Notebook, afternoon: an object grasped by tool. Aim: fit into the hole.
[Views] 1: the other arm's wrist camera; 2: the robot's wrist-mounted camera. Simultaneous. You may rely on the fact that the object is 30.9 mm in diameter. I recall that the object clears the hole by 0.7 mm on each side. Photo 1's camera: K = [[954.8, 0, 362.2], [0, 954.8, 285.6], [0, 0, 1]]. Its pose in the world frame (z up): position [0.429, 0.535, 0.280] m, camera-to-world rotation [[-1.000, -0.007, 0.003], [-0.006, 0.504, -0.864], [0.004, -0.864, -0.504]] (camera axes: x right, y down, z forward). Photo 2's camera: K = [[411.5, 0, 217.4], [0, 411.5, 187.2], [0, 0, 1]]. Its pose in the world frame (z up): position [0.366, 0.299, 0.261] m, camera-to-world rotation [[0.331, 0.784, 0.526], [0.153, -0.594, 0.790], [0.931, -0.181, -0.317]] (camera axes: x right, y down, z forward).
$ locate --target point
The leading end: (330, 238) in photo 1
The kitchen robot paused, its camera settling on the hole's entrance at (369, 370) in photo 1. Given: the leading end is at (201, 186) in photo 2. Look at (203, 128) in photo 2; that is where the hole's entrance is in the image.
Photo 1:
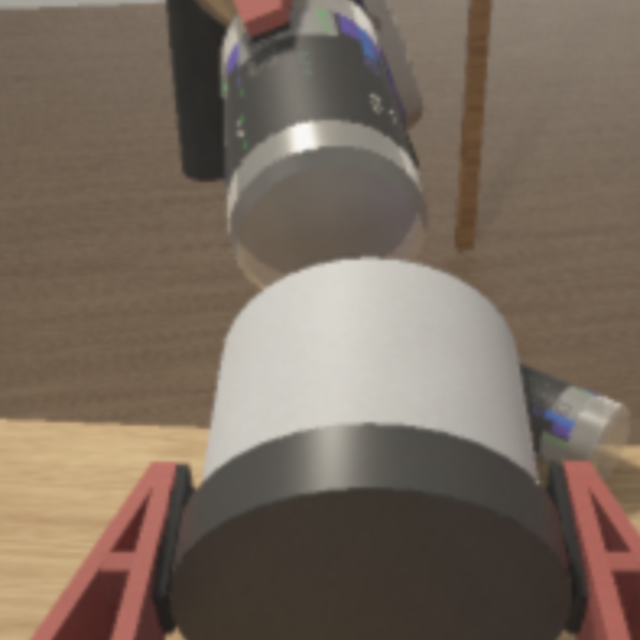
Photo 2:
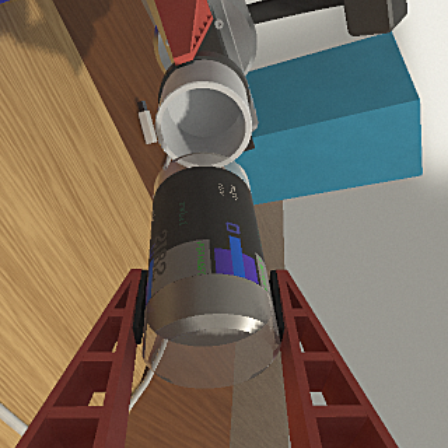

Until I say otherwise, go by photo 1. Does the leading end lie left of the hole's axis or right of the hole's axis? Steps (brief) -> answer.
Leading end at (330, 238), hole at (369, 370)
Gap along the axis ≈ 30.4 mm
Pushed straight in, it lands at (323, 383)
Its miss has a component of 45.9 px left
Scale that way ≈ 7.84 px/mm
Offset = 45.9 / 7.84 = 5.9 mm
Answer: left
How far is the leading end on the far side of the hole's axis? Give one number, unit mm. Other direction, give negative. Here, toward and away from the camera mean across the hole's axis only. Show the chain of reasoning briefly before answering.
Photo 1: leading end at (330, 238), hole at (369, 370)
Photo 2: leading end at (201, 186), hole at (203, 128)
Let g be the gap along the axis, d the offset away from photo 1's camera, and s the offset to the right in photo 1
s ≈ -5.9 mm
In photo 1 it looks 20.1 mm out along the axis: 0.71 g - 0.7 d - 0.02 s = 20.1
In photo 2 it looks 0.0 mm across the axis (right is positive): -0.92 d - 0.4 s = 0.0
Solving: g = 30.7 mm, d = 2.6 mm
Answer: 2.6
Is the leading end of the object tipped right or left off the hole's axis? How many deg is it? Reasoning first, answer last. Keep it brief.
Leading end at (330, 238)
50 mm back along its center line: (304, 78)
If it were straight, that would be at (338, 80)
The difference has a component of 34.0 px left
At about 5.21 px/mm, that's 34.0 / 5.21 = 6.5 mm
Its rear end leans asin(6.5 / 50) = 7° that way, so its leading end points right
Answer: right, 7°
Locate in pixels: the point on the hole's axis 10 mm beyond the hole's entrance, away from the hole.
(369, 317)
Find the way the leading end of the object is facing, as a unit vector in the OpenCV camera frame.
[0.13, 0.65, -0.75]
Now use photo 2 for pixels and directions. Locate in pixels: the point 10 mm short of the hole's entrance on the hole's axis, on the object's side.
(203, 140)
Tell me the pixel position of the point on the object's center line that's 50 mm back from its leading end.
(210, 323)
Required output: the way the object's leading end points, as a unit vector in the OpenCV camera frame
[-0.07, -0.65, 0.76]
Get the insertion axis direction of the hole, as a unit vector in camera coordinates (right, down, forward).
[-0.02, -0.56, 0.83]
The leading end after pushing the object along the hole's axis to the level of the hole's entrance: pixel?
(203, 143)
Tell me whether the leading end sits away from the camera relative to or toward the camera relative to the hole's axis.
away
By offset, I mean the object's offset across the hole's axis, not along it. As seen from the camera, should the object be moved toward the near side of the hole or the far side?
near
